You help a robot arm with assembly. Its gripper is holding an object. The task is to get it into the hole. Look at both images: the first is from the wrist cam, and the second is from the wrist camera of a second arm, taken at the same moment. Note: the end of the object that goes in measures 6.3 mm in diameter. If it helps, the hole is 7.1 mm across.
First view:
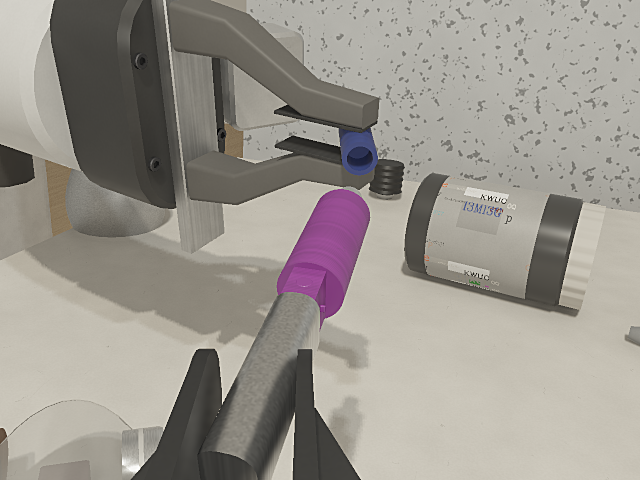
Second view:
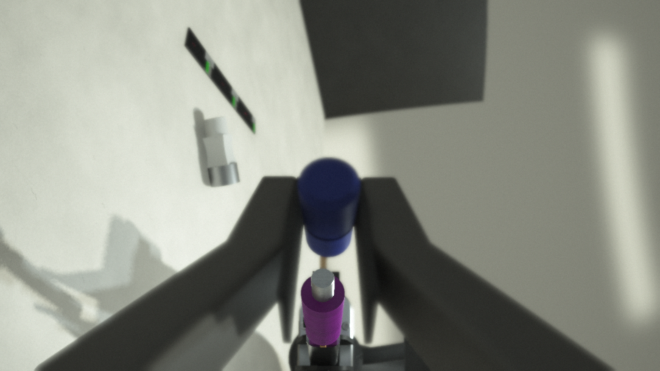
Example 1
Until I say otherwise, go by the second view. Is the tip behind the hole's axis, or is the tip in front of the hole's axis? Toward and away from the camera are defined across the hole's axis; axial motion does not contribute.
In front

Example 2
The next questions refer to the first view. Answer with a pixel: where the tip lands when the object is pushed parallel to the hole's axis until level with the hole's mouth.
[345, 163]

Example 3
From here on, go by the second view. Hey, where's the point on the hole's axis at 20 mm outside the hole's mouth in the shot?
[328, 262]

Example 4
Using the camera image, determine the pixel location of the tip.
[322, 277]

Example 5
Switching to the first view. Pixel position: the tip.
[349, 197]

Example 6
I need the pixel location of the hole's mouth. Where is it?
[359, 158]

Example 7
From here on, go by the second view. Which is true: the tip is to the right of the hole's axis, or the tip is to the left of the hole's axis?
Left

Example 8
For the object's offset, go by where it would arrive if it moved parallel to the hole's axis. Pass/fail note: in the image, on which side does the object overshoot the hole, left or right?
Left

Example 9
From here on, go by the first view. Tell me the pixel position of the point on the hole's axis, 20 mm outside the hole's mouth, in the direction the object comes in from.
[365, 190]

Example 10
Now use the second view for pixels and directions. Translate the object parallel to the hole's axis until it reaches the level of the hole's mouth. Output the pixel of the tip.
[321, 253]

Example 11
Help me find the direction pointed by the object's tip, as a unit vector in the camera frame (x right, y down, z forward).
[0.01, -0.68, -0.73]

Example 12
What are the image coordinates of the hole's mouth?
[328, 235]

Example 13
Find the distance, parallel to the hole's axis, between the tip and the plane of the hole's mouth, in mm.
21 mm

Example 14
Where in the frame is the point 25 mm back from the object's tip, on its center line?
[322, 313]

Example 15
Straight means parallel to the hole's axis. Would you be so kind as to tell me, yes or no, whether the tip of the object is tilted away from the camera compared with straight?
Yes

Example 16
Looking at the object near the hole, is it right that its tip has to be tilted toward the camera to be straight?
Yes

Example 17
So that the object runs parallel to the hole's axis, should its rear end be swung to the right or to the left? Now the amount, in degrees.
1° right

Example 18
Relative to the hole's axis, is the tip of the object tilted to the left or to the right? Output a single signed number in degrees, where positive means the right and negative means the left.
1

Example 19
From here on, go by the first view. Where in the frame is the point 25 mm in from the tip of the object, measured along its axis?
[327, 250]
